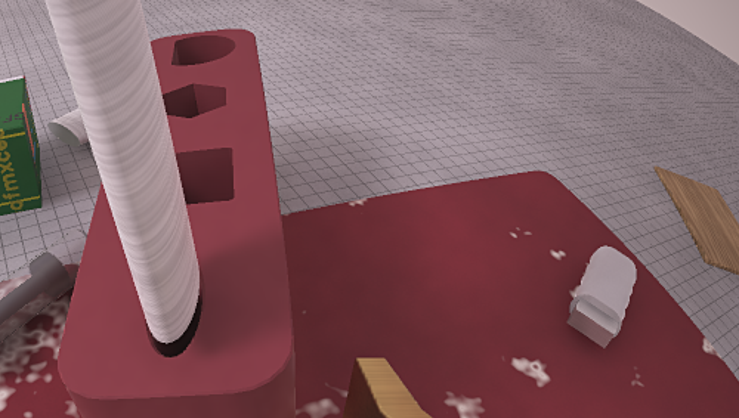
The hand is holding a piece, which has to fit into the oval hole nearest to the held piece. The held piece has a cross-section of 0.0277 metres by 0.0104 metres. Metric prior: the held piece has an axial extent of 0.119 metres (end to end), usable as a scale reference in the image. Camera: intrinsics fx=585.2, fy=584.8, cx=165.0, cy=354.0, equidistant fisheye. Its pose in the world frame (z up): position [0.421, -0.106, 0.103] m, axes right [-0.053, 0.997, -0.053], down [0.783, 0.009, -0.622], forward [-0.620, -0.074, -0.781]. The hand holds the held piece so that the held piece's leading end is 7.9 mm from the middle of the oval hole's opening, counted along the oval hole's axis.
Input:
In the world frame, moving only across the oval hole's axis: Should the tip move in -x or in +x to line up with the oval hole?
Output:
-x

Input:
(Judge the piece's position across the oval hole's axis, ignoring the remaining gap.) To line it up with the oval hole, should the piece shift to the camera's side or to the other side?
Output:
the other side

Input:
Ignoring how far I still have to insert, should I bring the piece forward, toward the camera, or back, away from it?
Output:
I should bring it back.

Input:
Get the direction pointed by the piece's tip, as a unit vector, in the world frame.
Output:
[0.00, 0.14, -0.99]

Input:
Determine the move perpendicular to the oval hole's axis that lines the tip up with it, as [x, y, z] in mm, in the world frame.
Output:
[-4.0, -1.0, -0.1]

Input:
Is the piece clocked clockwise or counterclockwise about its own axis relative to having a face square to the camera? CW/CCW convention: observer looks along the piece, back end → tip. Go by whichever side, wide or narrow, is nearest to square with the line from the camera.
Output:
Clockwise

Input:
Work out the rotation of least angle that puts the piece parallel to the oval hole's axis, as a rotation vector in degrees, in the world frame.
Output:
[0, 0, 0]

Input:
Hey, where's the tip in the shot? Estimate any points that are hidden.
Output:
(172, 286)

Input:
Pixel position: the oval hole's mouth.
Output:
(175, 300)

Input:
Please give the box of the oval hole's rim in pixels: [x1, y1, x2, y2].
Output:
[148, 254, 202, 353]

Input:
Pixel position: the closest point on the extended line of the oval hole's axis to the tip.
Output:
(168, 272)

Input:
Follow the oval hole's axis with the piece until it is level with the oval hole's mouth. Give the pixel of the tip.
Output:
(179, 314)
